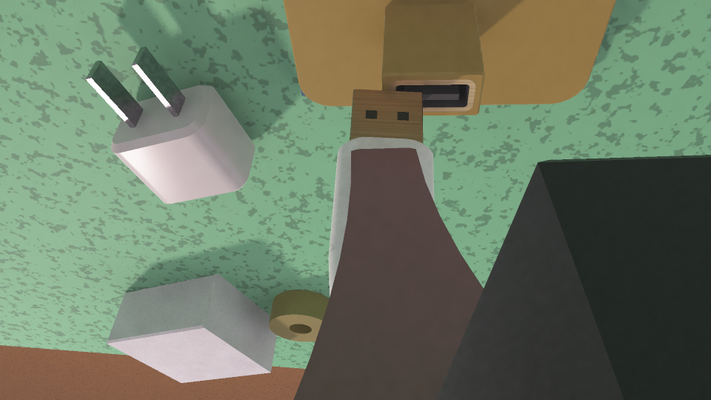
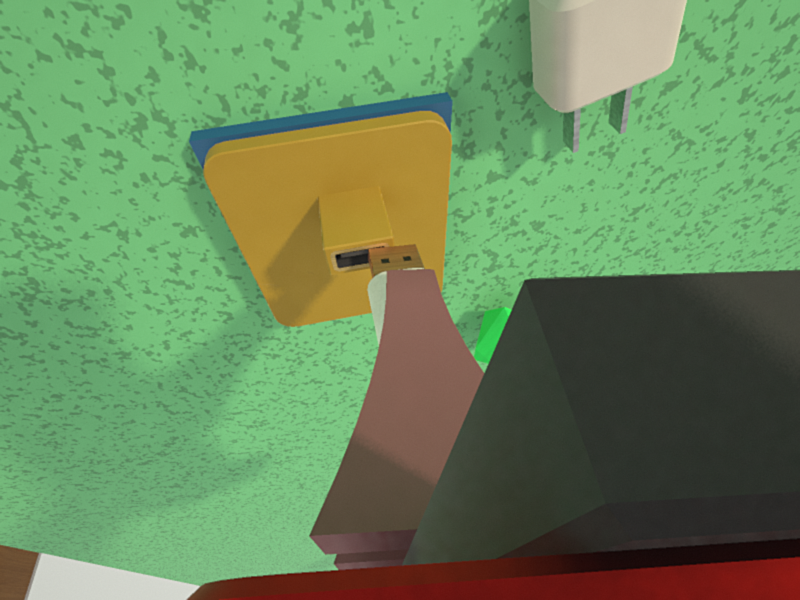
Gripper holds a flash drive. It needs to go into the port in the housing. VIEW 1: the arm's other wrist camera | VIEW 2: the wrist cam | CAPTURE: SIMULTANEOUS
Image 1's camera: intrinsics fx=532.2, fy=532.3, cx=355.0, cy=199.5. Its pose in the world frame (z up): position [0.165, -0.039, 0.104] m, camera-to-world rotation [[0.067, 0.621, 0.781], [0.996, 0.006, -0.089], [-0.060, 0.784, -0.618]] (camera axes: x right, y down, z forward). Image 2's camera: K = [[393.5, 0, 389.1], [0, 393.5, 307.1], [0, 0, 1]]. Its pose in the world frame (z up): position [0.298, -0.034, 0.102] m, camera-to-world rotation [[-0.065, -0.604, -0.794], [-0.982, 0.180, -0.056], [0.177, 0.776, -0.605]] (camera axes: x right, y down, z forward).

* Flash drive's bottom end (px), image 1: (387, 98)
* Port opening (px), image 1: (431, 96)
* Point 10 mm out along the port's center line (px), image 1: (433, 136)
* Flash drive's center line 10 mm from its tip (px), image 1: (385, 144)
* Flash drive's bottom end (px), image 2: (392, 253)
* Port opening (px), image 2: (361, 257)
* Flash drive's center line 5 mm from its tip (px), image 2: (395, 265)
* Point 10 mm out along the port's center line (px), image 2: (366, 287)
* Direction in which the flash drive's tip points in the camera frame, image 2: [-0.17, -0.69, 0.70]
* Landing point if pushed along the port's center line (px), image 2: (391, 252)
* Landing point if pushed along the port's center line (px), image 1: (387, 96)

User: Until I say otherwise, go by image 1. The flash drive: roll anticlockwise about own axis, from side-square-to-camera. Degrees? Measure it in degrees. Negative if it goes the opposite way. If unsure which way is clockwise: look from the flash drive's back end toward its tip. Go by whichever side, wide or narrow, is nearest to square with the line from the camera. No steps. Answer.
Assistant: -2

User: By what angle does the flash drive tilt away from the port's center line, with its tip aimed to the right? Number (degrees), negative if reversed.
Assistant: 0

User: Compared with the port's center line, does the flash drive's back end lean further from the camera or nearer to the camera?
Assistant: Further

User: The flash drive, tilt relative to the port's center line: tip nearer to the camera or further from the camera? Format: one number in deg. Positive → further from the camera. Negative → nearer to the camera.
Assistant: -8

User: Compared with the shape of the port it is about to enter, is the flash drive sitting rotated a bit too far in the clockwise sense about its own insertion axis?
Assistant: Yes

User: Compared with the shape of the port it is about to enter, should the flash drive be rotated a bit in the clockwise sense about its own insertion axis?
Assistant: No

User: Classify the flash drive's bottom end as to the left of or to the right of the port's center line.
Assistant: Left

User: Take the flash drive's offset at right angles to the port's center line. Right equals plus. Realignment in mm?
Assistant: 8 mm

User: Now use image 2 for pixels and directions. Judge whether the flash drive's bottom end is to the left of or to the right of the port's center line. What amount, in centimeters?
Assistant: 0.8 cm right

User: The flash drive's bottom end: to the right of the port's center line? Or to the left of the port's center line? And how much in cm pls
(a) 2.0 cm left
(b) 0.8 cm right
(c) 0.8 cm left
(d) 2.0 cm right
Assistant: b
